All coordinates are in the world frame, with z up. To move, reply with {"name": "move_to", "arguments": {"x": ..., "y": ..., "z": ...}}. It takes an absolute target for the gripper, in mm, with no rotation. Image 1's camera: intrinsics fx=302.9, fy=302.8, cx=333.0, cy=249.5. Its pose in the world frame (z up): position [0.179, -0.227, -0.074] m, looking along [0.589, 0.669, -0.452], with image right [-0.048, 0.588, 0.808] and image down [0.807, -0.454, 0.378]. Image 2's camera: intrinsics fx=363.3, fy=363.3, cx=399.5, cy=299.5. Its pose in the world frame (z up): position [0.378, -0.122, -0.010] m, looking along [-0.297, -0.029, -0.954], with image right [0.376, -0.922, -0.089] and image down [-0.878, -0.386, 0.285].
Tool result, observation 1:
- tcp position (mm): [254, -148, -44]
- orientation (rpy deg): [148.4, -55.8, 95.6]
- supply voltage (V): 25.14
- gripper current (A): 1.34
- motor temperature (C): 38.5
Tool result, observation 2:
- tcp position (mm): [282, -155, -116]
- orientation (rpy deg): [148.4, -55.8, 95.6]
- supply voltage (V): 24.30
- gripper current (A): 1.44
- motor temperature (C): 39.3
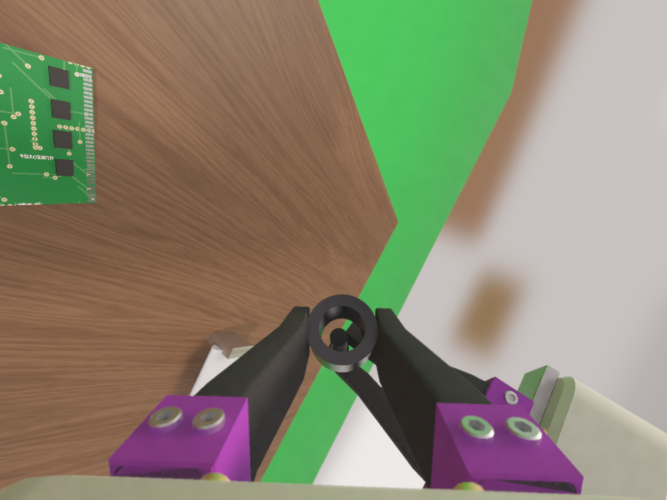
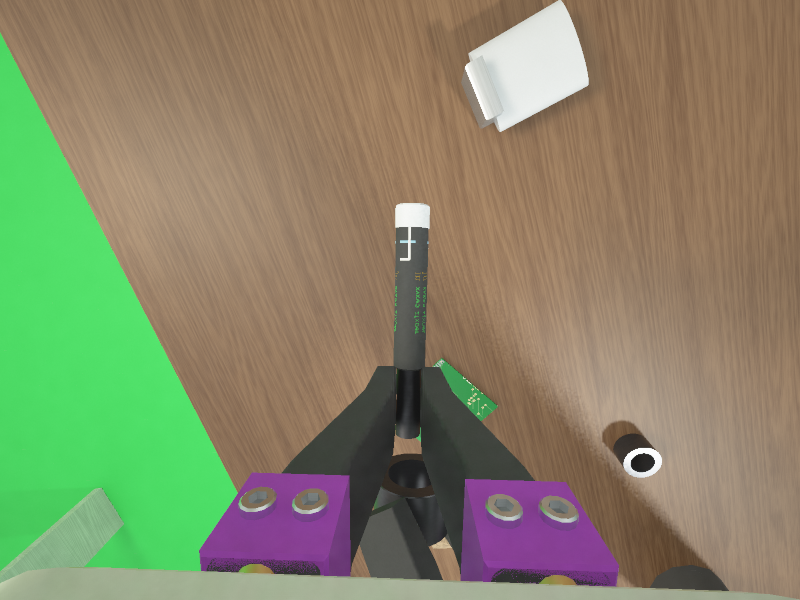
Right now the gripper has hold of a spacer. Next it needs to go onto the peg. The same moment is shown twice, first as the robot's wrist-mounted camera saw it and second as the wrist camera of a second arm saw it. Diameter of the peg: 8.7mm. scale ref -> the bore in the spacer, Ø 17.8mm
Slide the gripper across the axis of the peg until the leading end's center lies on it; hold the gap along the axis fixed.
{"name": "move_to", "arguments": {"x": 280, "y": -153, "z": -119}}
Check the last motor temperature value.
39.3 C
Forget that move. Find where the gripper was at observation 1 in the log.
[254, -148, -44]
